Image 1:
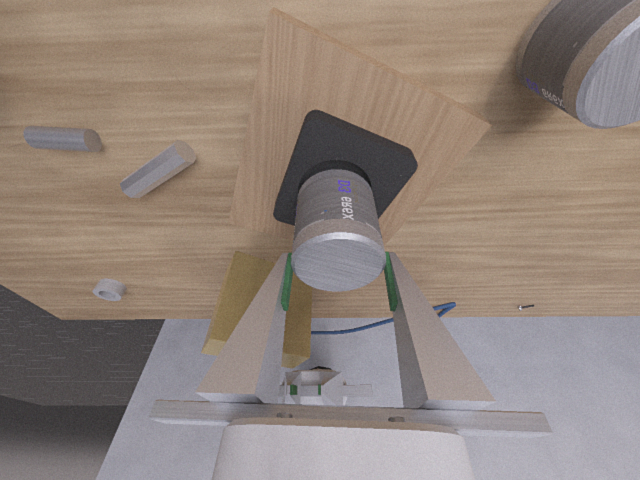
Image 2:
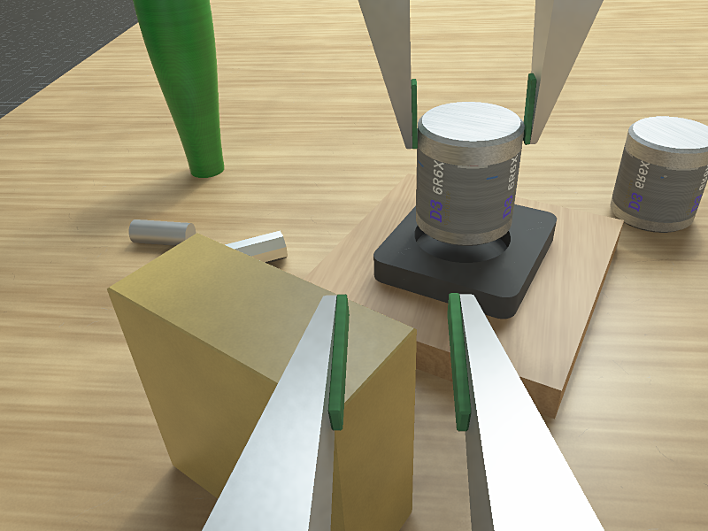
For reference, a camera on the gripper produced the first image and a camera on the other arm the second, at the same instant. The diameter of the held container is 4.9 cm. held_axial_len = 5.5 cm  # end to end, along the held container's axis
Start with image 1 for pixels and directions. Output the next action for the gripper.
It's lined up and straight, so guide it straight in.

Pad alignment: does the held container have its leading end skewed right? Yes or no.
no

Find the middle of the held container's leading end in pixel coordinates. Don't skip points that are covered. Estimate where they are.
[334, 200]

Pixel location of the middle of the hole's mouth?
[334, 193]

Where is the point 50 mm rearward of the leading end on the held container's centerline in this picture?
[338, 260]

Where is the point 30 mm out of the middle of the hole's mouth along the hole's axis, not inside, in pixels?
[336, 223]

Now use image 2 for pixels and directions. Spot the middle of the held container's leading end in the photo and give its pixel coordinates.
[463, 221]

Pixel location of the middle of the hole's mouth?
[462, 234]

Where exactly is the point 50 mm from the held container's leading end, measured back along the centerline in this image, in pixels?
[469, 130]

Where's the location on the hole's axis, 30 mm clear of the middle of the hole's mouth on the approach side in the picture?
[465, 184]

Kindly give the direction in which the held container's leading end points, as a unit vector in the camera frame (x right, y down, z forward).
[0.04, 0.80, 0.60]

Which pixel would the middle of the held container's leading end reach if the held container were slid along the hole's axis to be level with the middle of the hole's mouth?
[462, 234]

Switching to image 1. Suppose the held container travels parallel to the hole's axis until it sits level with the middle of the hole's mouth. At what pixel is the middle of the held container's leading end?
[334, 192]

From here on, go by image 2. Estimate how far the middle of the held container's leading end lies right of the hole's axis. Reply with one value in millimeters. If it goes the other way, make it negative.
0.0
